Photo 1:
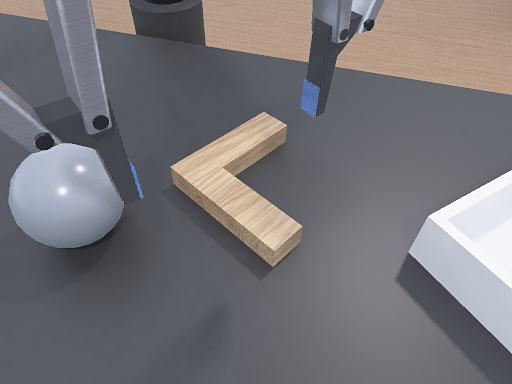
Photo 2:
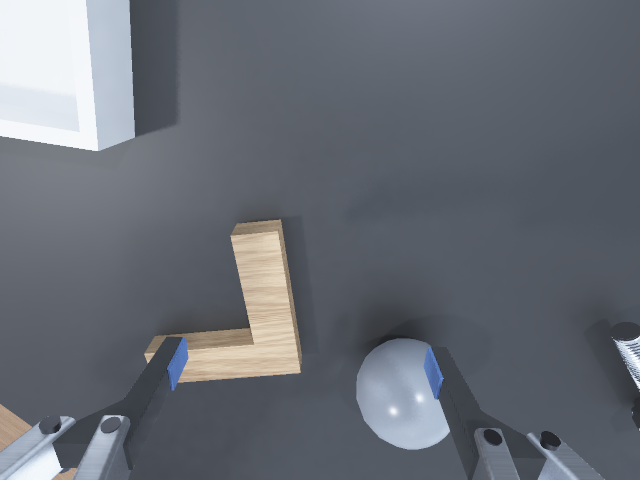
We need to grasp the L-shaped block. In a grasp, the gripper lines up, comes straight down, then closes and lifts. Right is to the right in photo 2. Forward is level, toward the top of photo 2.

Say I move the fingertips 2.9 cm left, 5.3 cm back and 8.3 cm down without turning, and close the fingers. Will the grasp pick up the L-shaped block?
Yes.

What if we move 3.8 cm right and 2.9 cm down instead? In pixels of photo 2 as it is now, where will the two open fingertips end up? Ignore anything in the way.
(298, 300) and (495, 308)

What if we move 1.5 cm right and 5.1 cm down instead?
(253, 275) and (429, 282)

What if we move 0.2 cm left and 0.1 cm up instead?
(182, 350) and (421, 359)

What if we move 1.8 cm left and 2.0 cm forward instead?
(124, 300) and (379, 310)

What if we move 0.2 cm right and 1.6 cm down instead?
(205, 320) and (420, 328)

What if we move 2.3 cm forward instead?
(177, 292) and (433, 302)
